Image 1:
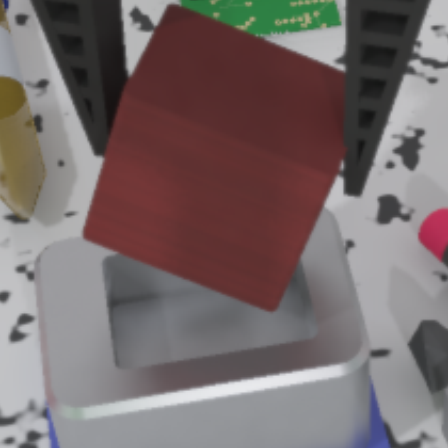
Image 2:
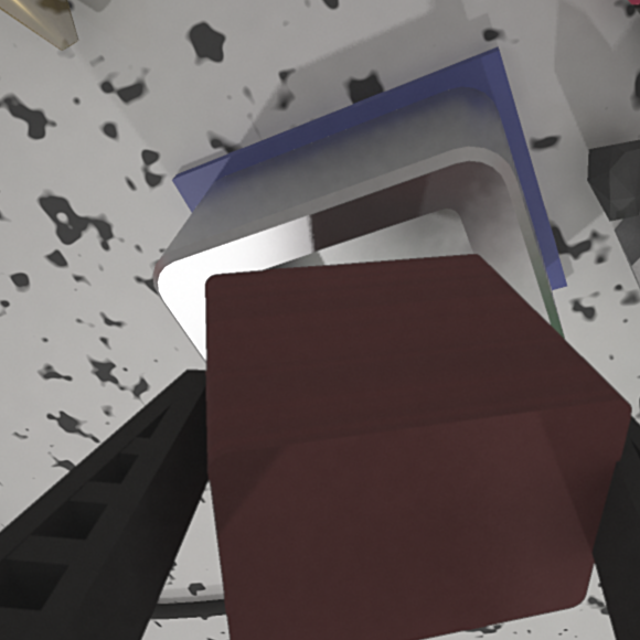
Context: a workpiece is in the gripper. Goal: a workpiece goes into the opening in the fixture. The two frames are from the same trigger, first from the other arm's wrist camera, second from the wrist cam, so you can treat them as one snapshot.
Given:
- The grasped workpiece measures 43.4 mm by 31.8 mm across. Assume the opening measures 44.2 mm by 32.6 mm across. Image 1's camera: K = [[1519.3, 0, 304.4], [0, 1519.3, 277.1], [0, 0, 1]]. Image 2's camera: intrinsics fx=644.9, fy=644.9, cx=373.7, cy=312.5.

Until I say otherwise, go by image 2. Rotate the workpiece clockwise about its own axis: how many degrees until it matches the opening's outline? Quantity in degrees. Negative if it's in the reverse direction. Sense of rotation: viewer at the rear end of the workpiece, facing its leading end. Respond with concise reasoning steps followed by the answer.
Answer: Across its leading end, its midline runs from [213, 368] to [476, 340]
Matched to the opening, that would run from [230, 413] to [470, 293]
So it's rolled about 24° clockwise
=> -24

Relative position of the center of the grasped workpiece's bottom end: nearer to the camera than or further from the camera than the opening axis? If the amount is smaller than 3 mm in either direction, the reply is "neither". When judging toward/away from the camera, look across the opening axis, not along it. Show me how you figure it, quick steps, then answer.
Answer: Image 2: leading end at [350, 353], opening at [370, 317]
Image 1: leading end at [198, 226], opening at [207, 295]
Let g be the gap along the axis, d the offset away from image 2's camera, and s the offset to the right in image 2
s ≈ -2.5 mm
In image 2 it looks 6.3 mm out along the axis: 0.58 g + 0.82 d + 0.01 s = 6.3
In image 1 it looks 14.9 mm out along the axis: 0.63 g - 0.68 d - 0.36 s = 14.9
Solving: g = 17.3 mm, d = -4.5 mm
=> Nearer

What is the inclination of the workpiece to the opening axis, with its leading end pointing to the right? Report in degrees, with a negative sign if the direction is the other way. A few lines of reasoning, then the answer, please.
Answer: Leading end at [350, 353]
30 mm back along its center line: [400, 477]
If it were straight, that would be at [324, 503]
The difference has a component of 71.1 px to the right
At about 8.13 px/mm, that's 71.1 / 8.13 = 8.7 mm
Its rear end leans asin(8.7 / 30) = 17° that way, so its leading end points to the left
=> -17

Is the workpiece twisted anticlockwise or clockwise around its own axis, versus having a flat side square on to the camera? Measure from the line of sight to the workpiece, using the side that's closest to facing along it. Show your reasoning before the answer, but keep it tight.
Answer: Across its leading end, its midline runs from [213, 368] to [476, 340]
Square to the camera, that would run from [225, 404] to [473, 303]
So it's rolled about 19° clockwise
=> Clockwise

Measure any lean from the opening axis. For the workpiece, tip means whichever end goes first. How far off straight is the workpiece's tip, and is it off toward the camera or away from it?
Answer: 10°, away from the camera

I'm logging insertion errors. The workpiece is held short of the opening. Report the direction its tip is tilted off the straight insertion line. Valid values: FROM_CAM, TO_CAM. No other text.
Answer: FROM_CAM
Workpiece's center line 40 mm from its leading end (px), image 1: [249, 89]
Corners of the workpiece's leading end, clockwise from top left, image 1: [125, 143], [308, 216], [275, 314], [79, 237]
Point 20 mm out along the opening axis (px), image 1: [200, 236]
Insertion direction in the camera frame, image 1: [0.03, 0.64, 0.77]
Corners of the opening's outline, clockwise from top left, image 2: [227, 281], [455, 205], [509, 351], [303, 405]
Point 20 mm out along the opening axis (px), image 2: [360, 387]
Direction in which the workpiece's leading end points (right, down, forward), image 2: [-0.24, -0.45, 0.86]
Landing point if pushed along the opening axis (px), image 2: [360, 295]
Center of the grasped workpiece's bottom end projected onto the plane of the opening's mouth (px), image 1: [204, 278]

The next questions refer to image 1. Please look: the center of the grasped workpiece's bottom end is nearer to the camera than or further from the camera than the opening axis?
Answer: Further

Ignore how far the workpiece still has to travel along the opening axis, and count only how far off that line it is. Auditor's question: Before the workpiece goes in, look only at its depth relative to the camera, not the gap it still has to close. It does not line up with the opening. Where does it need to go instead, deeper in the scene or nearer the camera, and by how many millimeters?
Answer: Nearer the camera, 5.1 mm
